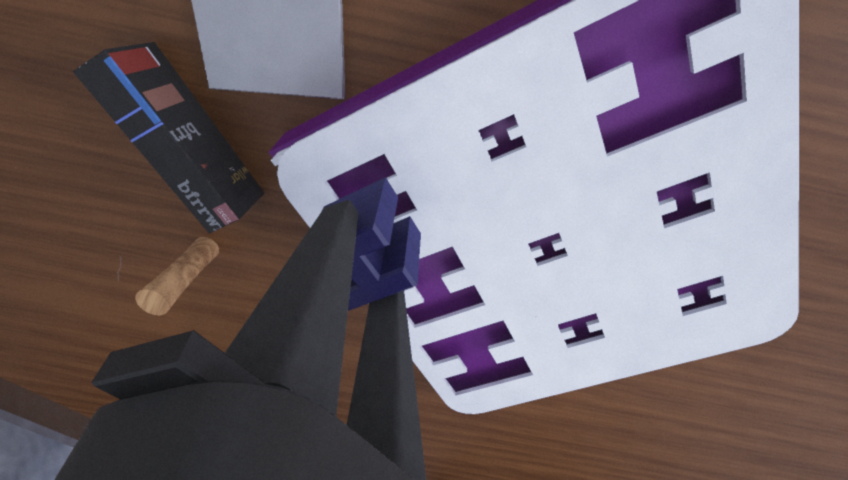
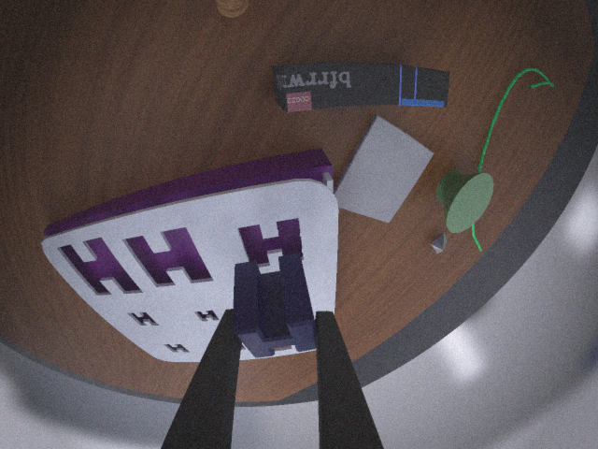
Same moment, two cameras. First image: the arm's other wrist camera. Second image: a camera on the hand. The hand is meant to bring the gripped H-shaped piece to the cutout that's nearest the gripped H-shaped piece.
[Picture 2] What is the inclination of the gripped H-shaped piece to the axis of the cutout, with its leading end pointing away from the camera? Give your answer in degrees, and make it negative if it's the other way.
0.0
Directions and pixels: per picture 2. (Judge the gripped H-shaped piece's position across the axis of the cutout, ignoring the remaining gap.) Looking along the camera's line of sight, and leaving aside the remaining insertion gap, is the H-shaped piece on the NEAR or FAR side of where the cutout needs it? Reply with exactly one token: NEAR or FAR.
FAR
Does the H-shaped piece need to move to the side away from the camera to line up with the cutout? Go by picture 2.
No
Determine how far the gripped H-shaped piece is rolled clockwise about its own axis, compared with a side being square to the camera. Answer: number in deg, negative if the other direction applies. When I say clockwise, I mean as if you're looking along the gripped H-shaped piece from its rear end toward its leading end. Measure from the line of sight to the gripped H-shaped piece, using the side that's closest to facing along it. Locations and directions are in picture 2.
-7.4
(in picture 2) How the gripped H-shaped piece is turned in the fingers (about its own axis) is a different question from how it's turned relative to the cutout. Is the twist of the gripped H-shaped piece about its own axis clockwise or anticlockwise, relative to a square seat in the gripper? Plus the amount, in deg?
Anticlockwise, 6.2 degrees
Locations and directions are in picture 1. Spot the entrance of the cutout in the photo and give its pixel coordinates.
(371, 196)
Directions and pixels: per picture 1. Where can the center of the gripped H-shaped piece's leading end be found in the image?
(373, 218)
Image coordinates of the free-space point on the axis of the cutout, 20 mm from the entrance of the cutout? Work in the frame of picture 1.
(364, 219)
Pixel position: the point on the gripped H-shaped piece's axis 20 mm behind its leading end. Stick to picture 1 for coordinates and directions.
(366, 246)
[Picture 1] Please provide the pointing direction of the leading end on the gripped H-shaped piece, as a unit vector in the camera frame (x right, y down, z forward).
[0.03, -0.56, 0.83]
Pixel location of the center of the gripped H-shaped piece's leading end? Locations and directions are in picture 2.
(273, 276)
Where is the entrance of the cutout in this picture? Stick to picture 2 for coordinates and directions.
(272, 245)
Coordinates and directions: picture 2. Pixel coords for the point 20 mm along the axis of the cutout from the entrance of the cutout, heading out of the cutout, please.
(275, 274)
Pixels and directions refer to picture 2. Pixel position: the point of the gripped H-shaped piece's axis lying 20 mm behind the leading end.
(276, 312)
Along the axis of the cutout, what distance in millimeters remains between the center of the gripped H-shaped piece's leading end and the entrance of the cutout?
19 mm
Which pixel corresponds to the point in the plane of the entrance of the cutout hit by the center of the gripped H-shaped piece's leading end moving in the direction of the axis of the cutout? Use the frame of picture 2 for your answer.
(270, 250)
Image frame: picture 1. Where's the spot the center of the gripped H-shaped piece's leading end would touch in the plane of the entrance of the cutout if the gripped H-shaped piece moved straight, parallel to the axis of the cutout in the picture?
(379, 196)
